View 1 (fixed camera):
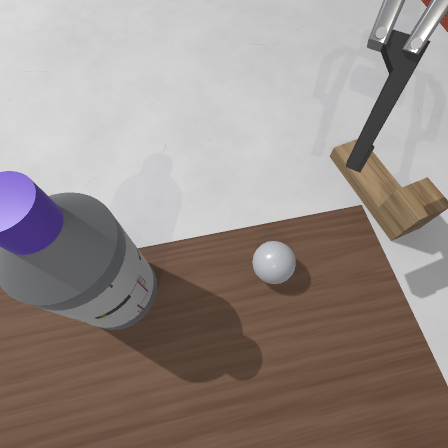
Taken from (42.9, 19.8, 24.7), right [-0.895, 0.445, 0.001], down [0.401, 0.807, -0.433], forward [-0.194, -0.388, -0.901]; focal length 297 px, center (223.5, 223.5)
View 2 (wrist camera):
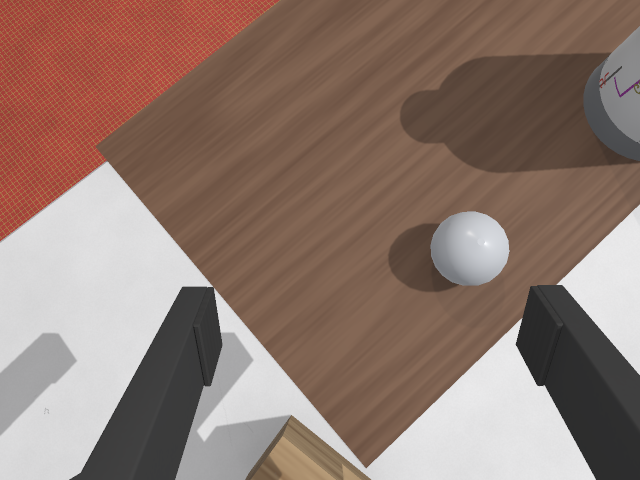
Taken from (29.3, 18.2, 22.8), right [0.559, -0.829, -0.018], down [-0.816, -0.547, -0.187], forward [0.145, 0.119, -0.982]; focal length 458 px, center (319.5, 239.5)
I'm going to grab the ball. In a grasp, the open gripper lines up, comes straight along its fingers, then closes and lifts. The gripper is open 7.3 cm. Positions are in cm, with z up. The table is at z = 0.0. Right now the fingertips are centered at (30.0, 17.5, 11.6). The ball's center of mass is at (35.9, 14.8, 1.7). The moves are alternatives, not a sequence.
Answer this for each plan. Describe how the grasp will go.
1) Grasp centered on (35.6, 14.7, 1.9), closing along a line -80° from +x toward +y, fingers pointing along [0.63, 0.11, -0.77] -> It's held firmly, and lifts cleanly.
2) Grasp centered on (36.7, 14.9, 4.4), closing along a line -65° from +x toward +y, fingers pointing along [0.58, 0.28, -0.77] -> The fingers miss it, and close on air.
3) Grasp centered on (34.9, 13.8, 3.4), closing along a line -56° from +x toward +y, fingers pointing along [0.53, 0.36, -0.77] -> The fingers miss it, and close on air.
